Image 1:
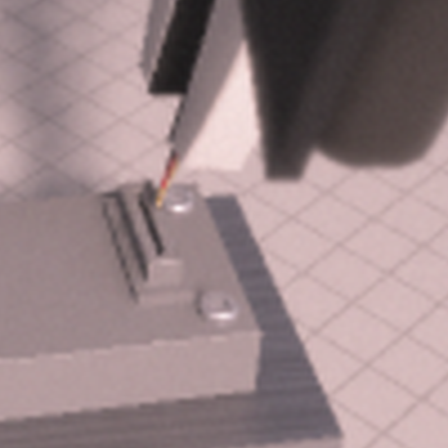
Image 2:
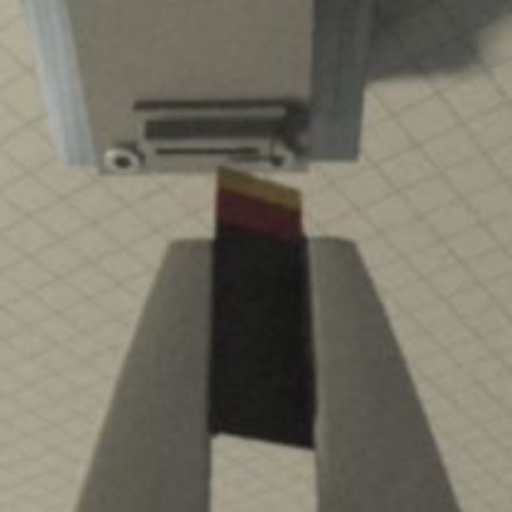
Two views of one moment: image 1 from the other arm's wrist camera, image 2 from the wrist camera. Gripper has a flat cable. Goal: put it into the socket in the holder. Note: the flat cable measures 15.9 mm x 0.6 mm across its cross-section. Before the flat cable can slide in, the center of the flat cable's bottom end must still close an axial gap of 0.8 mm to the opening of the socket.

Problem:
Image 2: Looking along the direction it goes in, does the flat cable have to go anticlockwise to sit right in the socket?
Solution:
Yes
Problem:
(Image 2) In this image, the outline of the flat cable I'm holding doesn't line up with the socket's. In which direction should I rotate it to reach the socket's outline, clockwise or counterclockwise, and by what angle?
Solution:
Counterclockwise, 29.8°.
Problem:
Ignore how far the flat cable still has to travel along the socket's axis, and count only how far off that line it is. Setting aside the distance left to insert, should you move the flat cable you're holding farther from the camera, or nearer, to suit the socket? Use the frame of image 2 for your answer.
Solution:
Nearer
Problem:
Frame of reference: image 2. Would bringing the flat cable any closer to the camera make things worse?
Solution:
No
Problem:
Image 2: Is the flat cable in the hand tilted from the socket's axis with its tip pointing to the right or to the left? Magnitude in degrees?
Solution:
0.3° left
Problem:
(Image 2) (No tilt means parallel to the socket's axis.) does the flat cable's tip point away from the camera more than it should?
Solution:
no
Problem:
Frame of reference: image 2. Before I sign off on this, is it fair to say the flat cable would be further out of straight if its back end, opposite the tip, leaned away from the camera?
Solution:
Yes
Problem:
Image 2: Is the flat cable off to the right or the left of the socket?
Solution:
It's off to the right.
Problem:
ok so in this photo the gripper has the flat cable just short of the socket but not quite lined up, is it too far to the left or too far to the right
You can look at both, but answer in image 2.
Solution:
too far to the right
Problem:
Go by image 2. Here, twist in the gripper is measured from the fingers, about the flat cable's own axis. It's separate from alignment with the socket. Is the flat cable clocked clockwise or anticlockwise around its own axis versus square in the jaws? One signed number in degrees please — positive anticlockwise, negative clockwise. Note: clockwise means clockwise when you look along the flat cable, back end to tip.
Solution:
-29.8
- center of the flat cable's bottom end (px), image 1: (169, 181)
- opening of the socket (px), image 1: (149, 219)
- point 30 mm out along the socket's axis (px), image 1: (158, 72)
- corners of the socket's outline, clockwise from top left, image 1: (134, 188), (140, 188), (165, 252), (158, 253)
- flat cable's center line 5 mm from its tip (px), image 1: (175, 158)
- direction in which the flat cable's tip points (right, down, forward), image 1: [-0.12, 0.82, 0.56]
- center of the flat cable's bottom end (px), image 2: (259, 178)
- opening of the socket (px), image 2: (208, 152)
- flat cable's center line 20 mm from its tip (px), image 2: (260, 291)
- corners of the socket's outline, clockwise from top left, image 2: (158, 150), (259, 149), (259, 154), (158, 155)
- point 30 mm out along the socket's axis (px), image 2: (200, 312)
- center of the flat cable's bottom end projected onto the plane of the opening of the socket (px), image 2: (259, 174)
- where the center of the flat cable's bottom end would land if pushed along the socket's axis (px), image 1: (169, 185)
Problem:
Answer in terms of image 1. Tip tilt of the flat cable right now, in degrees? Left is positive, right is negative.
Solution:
+8.9°
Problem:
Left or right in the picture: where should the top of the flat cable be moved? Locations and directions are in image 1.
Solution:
Left
